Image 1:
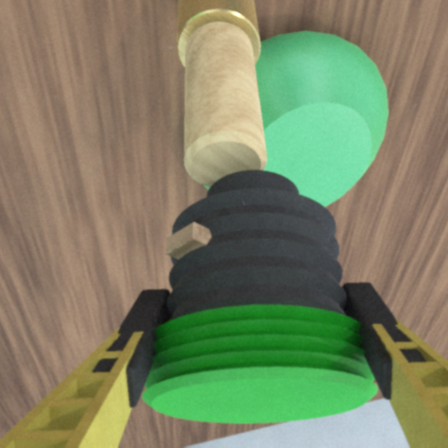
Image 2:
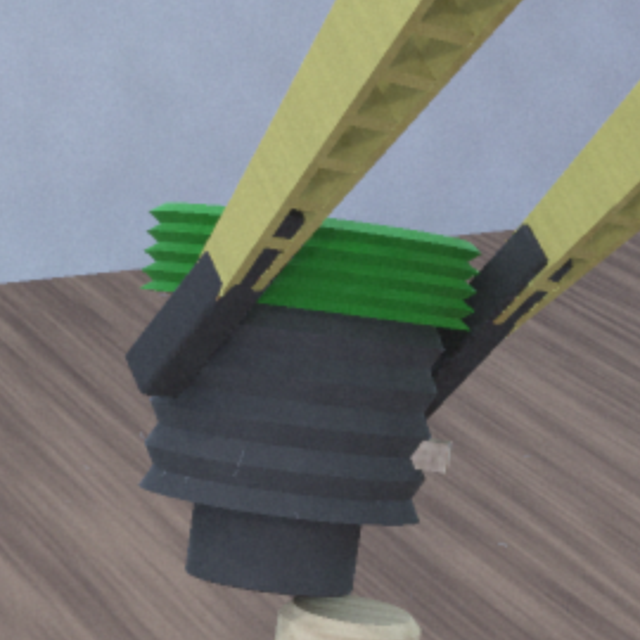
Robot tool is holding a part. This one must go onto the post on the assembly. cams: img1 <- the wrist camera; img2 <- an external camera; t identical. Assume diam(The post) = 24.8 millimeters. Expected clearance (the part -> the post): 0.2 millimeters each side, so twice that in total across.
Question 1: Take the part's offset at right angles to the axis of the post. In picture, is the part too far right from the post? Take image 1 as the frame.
Yes
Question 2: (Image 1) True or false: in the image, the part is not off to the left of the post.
True
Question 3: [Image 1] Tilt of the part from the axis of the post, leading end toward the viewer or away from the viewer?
Toward
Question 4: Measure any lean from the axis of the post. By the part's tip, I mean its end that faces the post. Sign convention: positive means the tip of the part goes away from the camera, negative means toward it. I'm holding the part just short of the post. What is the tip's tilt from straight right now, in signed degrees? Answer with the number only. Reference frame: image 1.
-4
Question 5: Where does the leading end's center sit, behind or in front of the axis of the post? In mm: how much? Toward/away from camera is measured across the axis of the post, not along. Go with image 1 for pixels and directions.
14 mm behind
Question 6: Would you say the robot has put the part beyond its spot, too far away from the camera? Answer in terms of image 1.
Yes
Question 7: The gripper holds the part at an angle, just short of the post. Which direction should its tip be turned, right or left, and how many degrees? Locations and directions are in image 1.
Left, 3 degrees
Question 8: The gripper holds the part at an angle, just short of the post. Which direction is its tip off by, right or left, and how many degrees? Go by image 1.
Right, 3 degrees
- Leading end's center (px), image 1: (252,198)
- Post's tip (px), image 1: (226,166)
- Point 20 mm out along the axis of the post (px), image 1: (229,220)
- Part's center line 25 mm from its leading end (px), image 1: (255,268)
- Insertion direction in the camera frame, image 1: [-0.07, -0.80, 0.59]
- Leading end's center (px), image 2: (268,581)
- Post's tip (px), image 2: (351,608)
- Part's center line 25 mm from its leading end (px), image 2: (287,441)
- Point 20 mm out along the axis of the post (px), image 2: (368,496)
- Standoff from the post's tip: 1 mm
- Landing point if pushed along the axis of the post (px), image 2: (267,589)
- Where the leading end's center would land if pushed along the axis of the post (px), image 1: (252,194)
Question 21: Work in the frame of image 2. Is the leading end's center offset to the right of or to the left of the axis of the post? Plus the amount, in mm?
15 mm left
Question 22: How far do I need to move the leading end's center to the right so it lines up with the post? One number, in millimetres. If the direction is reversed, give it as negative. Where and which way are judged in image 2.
15
